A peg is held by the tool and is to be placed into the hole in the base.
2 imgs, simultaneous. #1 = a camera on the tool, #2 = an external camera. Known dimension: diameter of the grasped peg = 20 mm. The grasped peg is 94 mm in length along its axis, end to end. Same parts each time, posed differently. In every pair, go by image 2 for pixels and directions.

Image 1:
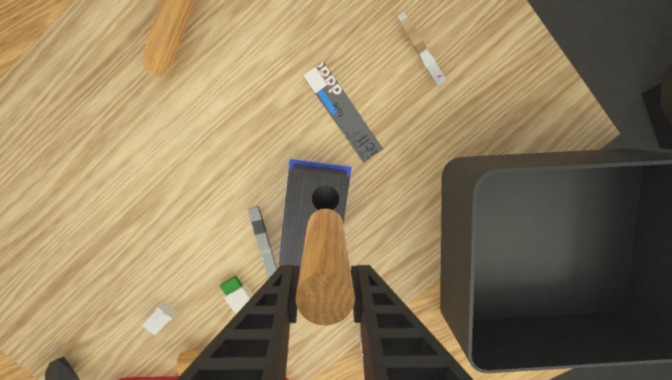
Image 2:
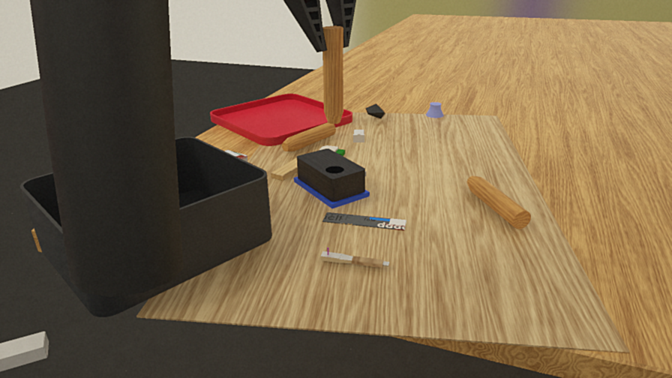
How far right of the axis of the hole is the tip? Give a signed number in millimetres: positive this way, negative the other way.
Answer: 0.0
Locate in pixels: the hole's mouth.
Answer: [334, 169]
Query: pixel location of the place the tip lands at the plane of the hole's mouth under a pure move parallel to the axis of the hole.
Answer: [334, 169]

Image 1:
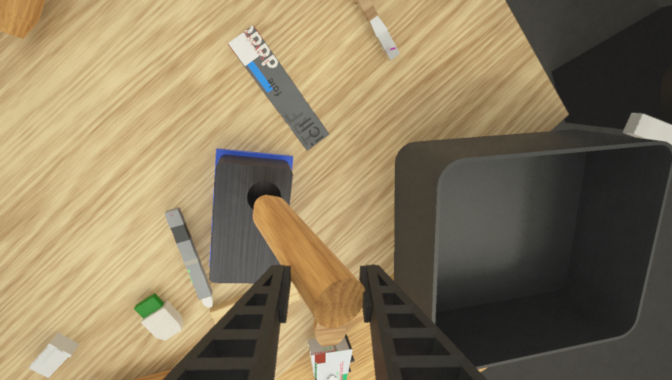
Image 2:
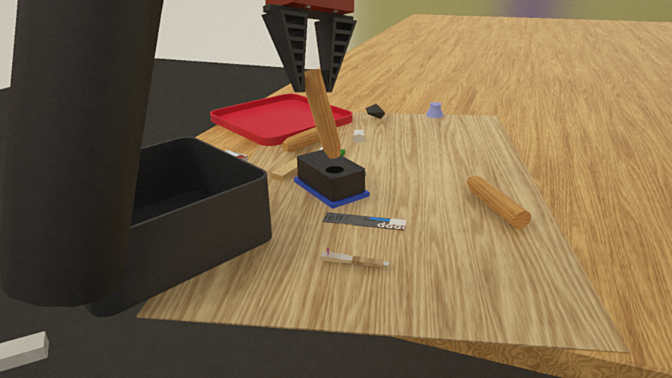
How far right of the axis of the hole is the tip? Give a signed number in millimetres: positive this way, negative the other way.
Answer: 0.1
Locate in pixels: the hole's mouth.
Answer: [334, 169]
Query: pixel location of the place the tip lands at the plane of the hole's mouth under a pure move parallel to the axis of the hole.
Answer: [334, 169]
